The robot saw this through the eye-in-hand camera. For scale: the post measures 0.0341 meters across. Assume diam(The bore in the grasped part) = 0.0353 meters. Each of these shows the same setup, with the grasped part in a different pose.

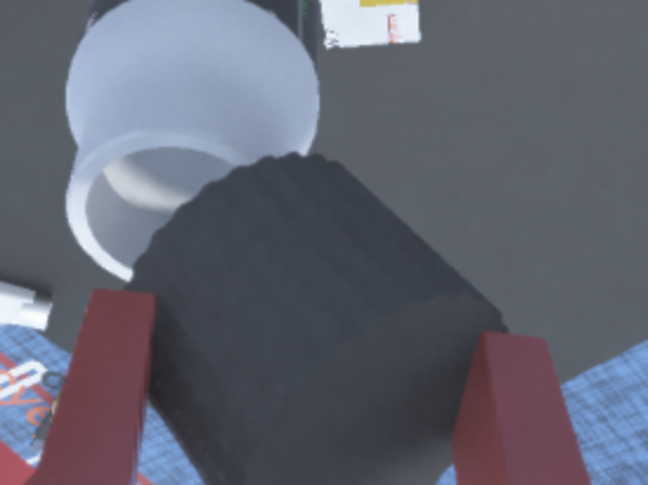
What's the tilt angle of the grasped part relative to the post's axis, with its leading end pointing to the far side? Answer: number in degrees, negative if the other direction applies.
5
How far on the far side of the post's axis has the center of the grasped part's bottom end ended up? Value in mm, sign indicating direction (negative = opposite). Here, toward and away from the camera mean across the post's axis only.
-4
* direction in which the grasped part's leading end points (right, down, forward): [-0.50, -0.44, 0.74]

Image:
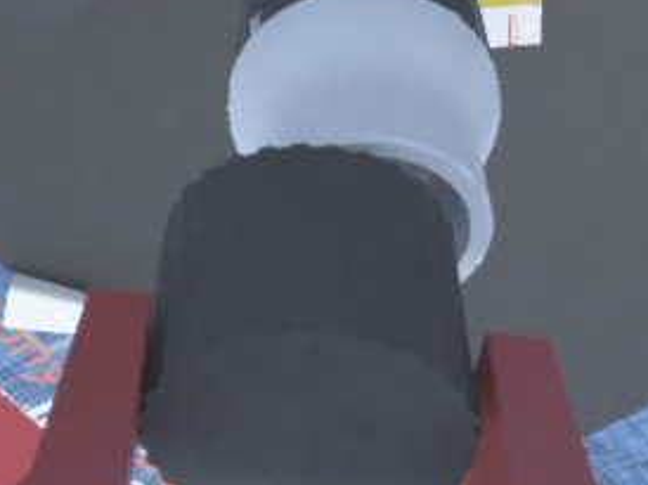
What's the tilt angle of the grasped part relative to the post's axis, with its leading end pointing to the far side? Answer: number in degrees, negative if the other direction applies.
-3
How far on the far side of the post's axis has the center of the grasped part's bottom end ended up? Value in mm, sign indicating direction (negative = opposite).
0
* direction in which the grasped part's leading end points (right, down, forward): [0.07, -0.58, 0.81]

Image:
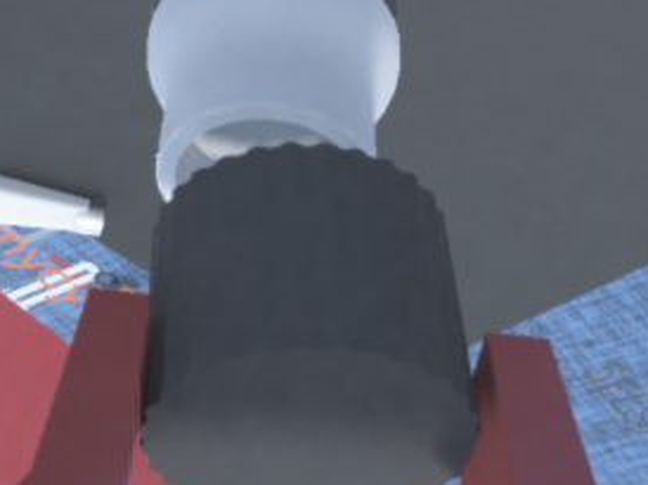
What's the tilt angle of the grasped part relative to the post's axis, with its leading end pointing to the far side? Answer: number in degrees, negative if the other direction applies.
0
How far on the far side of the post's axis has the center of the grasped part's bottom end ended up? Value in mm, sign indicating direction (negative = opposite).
-6
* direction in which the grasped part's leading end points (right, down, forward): [0.02, -0.65, 0.76]

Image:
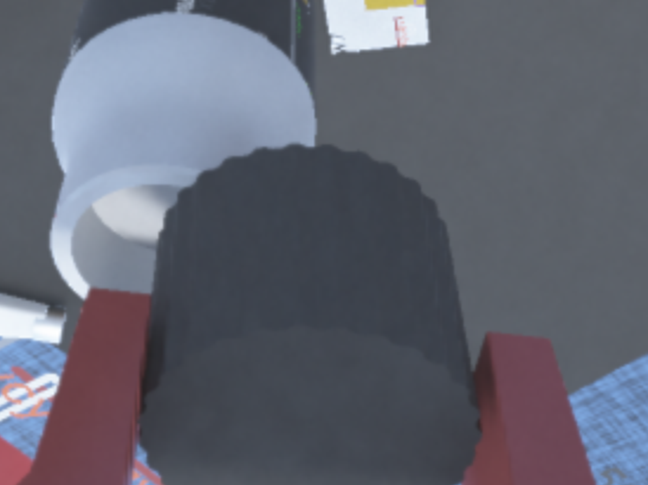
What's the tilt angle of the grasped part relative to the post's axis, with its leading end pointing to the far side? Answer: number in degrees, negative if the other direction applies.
0
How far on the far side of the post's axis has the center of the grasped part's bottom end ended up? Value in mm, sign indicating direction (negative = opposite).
-5
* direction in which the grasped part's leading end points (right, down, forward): [0.05, -0.56, 0.83]
